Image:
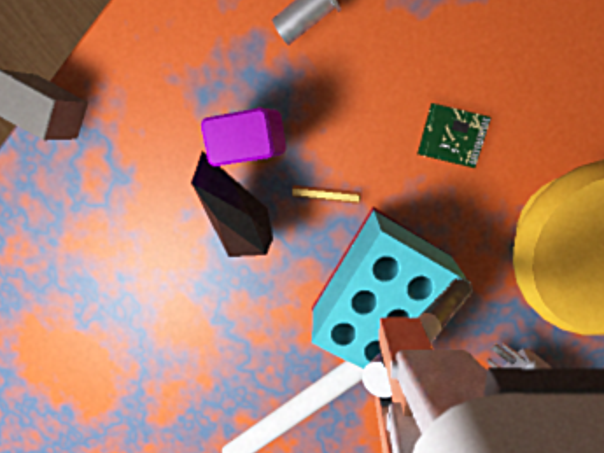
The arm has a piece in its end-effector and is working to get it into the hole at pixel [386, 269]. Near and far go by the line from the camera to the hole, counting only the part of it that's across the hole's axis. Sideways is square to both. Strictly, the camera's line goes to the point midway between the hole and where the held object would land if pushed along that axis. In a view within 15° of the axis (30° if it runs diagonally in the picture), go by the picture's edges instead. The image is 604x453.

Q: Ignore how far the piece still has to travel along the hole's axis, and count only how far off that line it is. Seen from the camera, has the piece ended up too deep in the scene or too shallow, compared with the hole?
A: Too deep

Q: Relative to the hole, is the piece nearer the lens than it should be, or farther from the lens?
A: Farther

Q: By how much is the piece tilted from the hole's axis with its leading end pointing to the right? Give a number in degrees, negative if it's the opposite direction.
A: 25

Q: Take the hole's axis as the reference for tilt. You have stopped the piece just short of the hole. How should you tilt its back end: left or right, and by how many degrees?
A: Right, 25°

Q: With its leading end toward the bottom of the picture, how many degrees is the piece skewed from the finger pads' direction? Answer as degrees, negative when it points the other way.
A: -1
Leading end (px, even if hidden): (461, 287)
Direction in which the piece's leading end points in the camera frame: [0.47, -0.42, 0.77]
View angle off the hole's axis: 19 degrees

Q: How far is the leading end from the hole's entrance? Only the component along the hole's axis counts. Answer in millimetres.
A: Hard to tell from this far: about 17 to 48 mm. A closer look would help.
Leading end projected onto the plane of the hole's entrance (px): (451, 271)
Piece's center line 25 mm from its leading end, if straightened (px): (474, 306)
